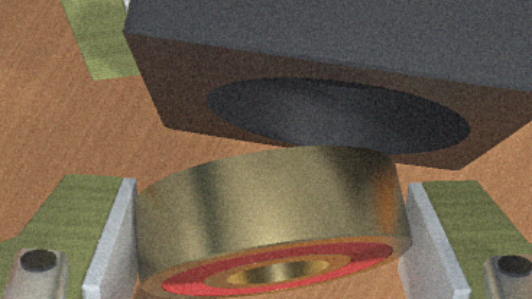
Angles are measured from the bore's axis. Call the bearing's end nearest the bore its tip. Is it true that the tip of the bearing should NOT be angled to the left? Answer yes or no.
yes
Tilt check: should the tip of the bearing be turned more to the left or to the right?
right
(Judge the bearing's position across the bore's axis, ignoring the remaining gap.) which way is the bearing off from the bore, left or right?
left
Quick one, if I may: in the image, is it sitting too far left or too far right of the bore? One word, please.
left
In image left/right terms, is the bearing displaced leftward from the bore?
Yes
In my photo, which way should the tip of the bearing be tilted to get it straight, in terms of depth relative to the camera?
Toward the camera
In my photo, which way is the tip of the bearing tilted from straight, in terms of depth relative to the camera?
Away from the camera
